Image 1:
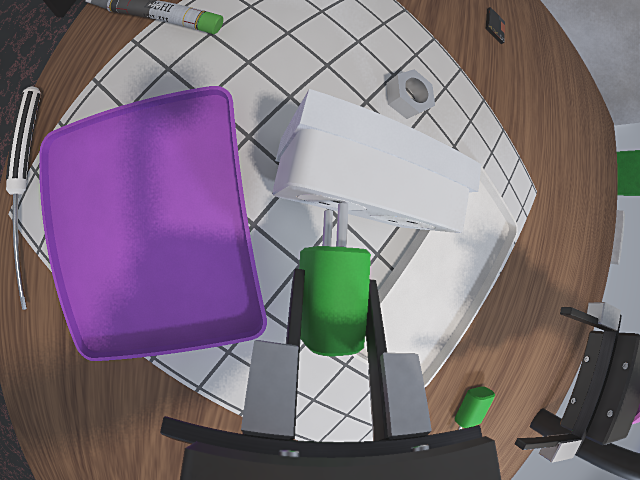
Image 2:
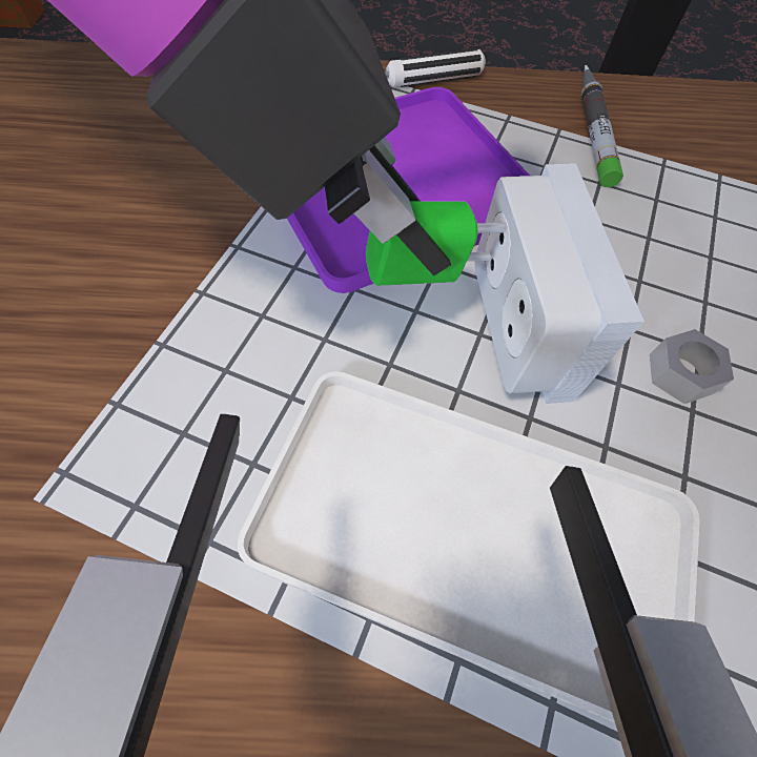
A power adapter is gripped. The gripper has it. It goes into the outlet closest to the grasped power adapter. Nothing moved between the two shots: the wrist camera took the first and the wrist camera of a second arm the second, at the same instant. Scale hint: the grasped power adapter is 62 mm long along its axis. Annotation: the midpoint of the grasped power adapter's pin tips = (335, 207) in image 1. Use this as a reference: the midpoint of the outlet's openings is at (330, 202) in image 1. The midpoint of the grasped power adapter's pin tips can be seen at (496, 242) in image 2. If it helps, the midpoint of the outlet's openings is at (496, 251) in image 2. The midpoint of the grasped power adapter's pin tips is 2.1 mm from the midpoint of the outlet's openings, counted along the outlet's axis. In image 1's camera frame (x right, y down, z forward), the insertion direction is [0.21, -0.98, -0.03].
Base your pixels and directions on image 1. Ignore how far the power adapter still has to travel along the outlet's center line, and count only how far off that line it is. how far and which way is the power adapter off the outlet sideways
3 mm right
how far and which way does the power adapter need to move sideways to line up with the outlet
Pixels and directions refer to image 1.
3 mm left
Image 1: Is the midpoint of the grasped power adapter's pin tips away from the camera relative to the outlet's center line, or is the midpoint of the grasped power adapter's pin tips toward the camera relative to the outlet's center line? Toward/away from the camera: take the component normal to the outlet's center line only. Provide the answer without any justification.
toward
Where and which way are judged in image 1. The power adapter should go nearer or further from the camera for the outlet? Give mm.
Further, 7 mm.
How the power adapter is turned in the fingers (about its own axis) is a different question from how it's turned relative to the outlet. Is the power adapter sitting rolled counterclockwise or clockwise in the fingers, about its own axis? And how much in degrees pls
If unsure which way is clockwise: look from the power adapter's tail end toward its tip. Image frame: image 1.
clockwise, 9°
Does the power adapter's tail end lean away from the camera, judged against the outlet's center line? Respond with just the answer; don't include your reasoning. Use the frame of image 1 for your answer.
no
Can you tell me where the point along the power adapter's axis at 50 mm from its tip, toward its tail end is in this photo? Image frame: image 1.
(329, 317)
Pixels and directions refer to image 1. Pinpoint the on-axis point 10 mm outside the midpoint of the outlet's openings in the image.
(326, 223)
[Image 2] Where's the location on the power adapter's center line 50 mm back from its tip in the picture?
(399, 244)
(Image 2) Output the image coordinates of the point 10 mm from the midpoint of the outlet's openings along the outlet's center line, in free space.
(477, 252)
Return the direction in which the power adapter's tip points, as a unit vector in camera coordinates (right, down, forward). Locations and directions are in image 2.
[0.96, -0.09, 0.26]
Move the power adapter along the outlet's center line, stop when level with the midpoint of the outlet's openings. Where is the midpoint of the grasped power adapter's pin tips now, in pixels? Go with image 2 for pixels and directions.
(500, 242)
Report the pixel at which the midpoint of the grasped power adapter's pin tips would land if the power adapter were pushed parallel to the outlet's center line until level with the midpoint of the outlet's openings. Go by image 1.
(336, 202)
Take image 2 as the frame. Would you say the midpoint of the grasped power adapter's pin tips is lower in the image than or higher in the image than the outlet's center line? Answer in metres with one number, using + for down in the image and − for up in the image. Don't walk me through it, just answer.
-0.005
